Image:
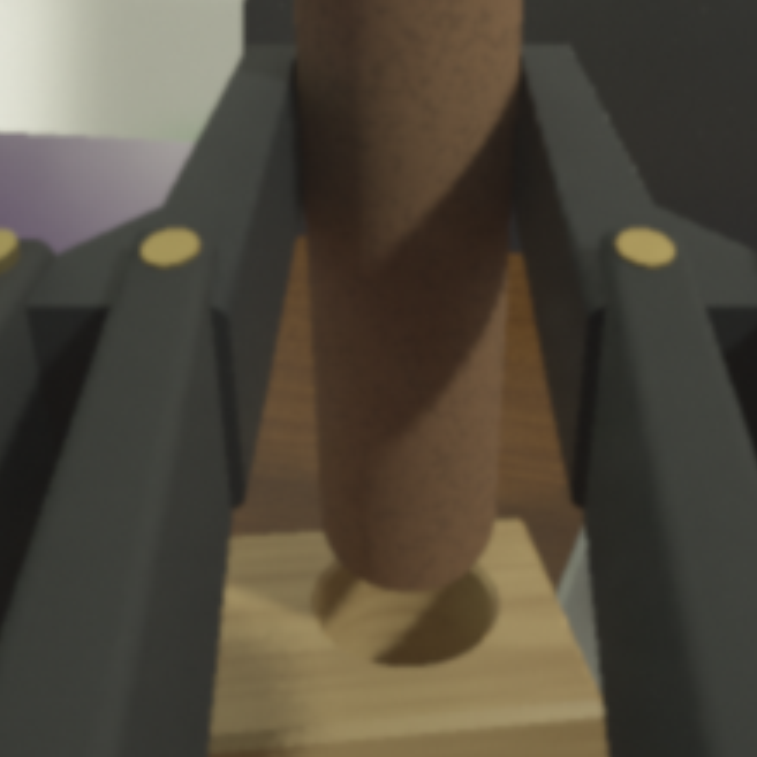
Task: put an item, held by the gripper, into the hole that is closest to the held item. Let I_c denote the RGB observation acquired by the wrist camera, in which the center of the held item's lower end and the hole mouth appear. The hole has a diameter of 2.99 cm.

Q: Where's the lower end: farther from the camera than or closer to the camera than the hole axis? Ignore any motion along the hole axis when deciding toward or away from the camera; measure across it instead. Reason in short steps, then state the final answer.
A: Lower end at (407, 514), hole at (405, 596)
Gap along the axis ≈ 16.0 mm
Pushed straight in, it lands at (406, 610)
Its miss has a component of 14.1 px closer to the camera
Scale that way ≈ 4.05 px/mm
Offset = 14.1 / 4.05 = 3.5 mm
Answer: closer

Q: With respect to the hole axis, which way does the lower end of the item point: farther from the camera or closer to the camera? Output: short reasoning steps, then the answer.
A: If it were straight, the item would be seen about 60° from end-on
It's seen about 38° from end-on
Its upper end leans 60 - 38 = 22° closer to the camera, so its lower end points farther from the camera
Answer: farther

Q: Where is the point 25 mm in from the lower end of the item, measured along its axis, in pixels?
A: (408, 400)

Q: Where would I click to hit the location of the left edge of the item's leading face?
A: (333, 513)

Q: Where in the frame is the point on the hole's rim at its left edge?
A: (318, 594)

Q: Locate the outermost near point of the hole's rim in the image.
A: (404, 662)

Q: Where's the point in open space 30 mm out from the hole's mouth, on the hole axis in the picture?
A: (408, 421)

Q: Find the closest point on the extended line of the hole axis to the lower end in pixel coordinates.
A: (407, 502)
